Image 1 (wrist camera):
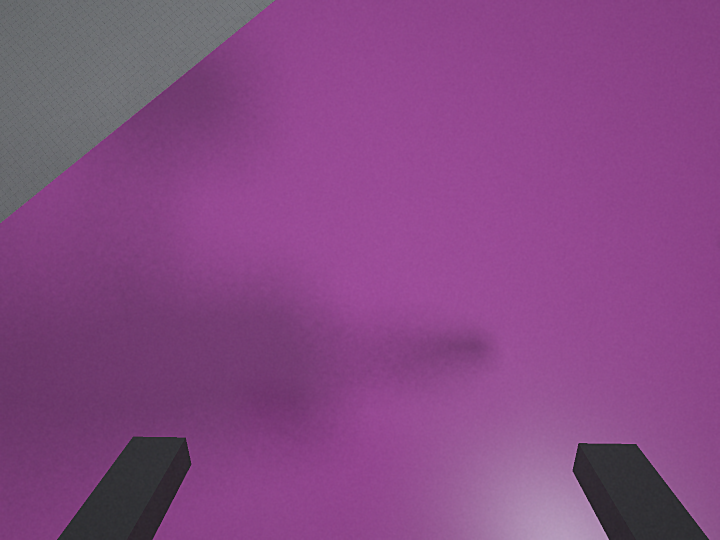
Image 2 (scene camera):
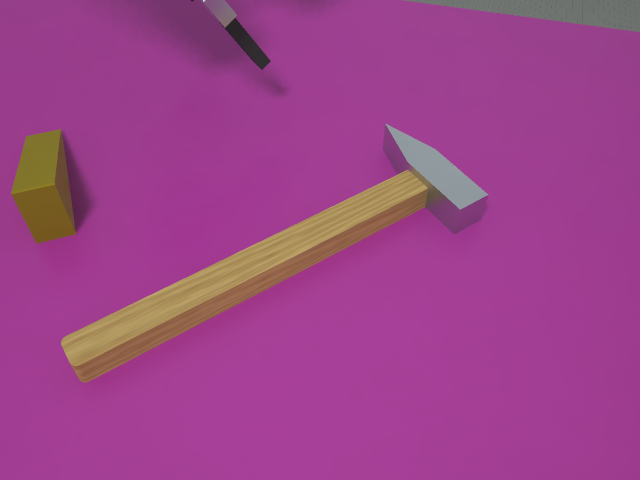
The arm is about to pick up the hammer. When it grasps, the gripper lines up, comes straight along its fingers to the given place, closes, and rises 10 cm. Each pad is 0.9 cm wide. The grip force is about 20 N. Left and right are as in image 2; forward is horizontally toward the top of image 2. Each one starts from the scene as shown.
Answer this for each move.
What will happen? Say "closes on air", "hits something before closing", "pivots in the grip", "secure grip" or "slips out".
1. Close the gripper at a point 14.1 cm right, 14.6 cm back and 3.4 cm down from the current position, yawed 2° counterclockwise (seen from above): secure grip
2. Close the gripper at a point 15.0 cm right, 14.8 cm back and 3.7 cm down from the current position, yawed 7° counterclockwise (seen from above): secure grip
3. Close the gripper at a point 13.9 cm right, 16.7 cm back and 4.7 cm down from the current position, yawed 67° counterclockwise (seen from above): hits something before closing
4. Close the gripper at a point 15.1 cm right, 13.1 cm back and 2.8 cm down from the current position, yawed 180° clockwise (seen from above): hits something before closing
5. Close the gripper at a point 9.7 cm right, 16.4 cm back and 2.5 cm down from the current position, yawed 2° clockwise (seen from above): closes on air
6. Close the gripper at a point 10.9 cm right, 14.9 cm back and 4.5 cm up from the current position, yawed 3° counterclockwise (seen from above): closes on air
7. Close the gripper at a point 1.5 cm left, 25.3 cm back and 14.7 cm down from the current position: hits something before closing
